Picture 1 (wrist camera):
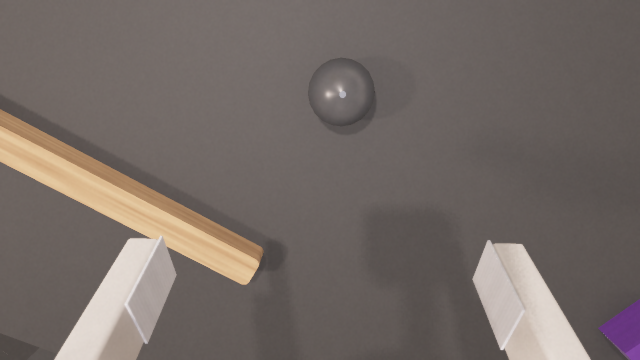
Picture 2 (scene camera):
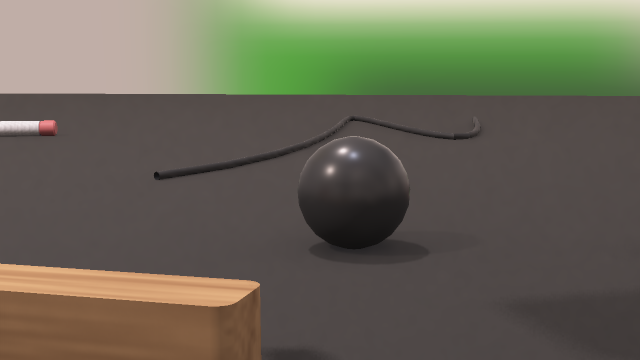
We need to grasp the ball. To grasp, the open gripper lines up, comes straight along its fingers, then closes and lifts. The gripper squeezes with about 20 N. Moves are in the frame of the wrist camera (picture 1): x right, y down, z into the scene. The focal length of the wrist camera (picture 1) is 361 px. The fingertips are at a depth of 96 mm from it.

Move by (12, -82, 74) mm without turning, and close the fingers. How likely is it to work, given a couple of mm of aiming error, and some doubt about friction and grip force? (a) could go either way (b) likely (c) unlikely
c

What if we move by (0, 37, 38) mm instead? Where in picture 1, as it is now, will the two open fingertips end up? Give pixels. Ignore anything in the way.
(212, 332) and (433, 336)

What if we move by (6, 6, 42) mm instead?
(232, 249) and (446, 252)

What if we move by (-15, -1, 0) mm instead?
(115, 252) and (424, 257)
